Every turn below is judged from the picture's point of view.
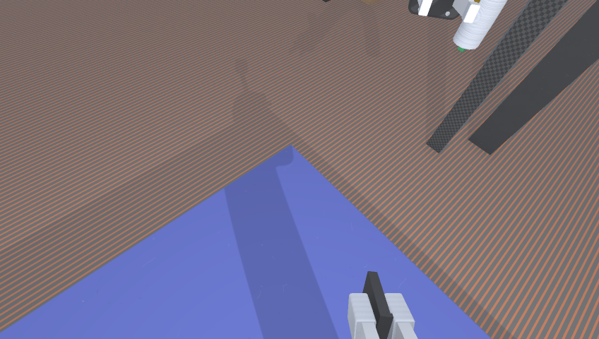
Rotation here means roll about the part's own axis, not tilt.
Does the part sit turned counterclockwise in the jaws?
No
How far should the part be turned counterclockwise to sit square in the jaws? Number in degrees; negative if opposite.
6
